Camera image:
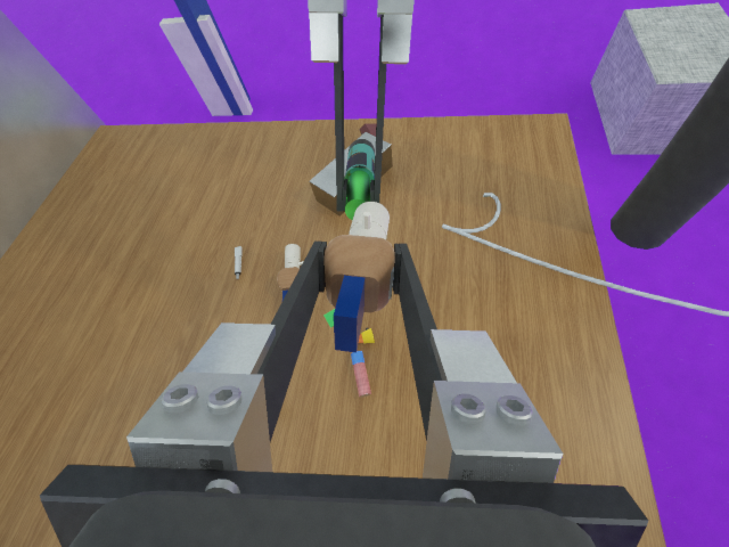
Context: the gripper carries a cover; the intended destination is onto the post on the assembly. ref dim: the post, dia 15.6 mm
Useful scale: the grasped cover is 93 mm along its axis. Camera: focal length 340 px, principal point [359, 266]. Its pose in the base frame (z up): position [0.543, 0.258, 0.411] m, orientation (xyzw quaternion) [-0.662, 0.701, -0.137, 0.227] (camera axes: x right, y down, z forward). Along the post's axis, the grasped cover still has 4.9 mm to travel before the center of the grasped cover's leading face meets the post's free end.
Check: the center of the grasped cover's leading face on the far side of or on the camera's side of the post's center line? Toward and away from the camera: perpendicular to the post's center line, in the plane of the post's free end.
far side
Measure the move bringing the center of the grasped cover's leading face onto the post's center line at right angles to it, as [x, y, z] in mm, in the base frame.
[1.1, 8.8, 2.6]
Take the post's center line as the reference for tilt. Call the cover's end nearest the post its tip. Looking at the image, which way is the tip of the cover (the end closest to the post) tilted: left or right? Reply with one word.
right
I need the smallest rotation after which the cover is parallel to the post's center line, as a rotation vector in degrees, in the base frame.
[2, -1, 6]
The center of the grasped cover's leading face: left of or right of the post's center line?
right
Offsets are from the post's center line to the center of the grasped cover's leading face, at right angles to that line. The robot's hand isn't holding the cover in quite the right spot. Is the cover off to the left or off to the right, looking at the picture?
It's off to the right.
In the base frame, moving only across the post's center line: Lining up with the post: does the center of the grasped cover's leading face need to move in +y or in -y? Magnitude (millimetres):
+y, 9 mm
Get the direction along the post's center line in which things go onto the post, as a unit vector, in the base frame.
[0.93, 0.00, -0.37]
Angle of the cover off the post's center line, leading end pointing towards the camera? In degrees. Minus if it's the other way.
0
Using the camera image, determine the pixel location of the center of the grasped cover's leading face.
[371, 217]
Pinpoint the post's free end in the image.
[357, 210]
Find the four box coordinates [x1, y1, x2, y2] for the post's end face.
[345, 199, 369, 221]
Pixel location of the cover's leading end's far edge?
[371, 231]
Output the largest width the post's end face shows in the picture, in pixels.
25 px
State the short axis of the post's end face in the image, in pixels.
22 px
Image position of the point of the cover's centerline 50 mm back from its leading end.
[360, 267]
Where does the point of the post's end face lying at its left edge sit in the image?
[344, 210]
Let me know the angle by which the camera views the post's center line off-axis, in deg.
29°
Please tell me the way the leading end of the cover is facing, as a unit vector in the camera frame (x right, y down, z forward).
[0.14, -0.62, 0.77]
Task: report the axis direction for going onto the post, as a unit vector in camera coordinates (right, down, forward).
[0.03, -0.62, 0.78]
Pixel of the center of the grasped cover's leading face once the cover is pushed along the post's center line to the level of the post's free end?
[372, 213]
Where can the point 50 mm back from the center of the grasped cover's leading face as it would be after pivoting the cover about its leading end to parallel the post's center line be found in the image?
[371, 268]
